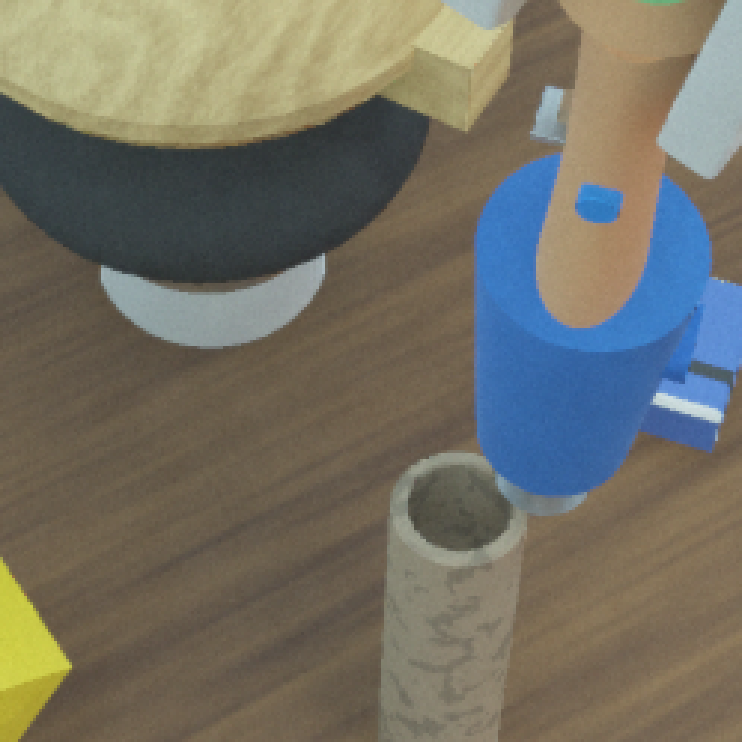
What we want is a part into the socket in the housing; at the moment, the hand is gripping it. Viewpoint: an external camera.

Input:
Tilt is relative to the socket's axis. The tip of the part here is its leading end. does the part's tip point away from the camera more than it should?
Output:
yes
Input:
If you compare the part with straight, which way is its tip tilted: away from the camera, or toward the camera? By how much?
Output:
Away from the camera, 8 degrees
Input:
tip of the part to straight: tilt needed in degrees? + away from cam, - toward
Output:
-8°
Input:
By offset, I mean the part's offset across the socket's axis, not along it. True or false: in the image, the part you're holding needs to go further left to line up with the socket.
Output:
True
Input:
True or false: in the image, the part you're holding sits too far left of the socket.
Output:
False
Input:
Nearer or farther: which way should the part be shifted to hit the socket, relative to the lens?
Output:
Nearer
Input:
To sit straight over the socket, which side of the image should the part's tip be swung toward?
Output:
Right
